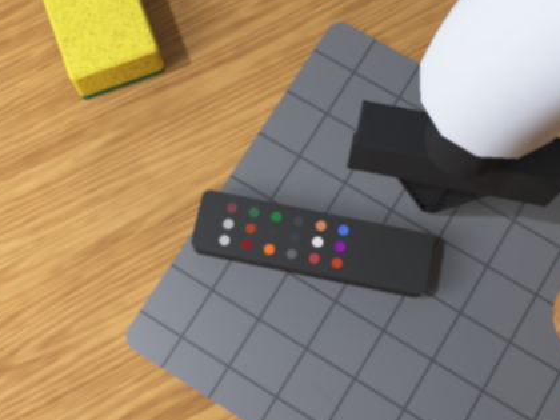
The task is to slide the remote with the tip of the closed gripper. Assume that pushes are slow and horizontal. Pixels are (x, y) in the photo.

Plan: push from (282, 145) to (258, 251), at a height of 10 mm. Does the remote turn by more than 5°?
Yes.
